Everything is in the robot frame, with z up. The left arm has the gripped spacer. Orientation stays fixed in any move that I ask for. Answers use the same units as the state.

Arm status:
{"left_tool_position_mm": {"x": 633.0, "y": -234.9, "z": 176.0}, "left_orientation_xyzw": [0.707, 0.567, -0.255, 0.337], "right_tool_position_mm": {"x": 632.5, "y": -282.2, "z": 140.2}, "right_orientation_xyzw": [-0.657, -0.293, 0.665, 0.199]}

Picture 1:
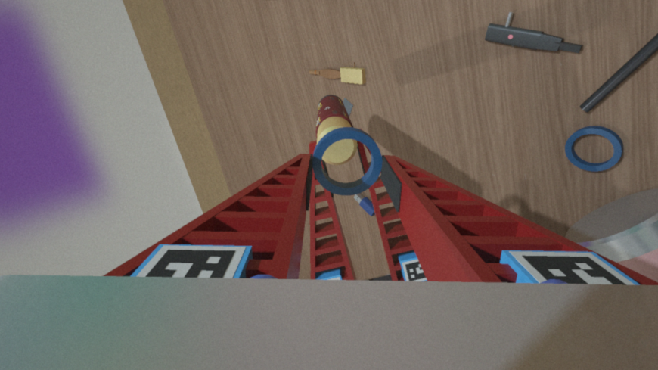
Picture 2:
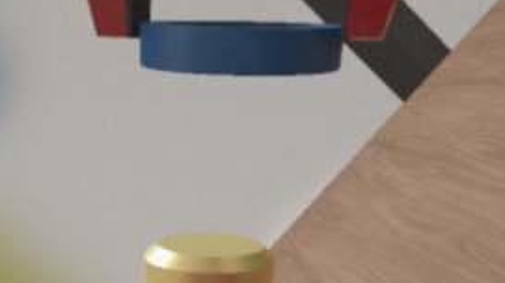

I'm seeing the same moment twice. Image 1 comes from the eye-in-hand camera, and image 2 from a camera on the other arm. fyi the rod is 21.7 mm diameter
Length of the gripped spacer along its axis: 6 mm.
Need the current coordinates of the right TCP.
{"x": 632.5, "y": -282.2, "z": 140.2}
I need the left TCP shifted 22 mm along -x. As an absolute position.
{"x": 611.0, "y": -234.9, "z": 176.0}
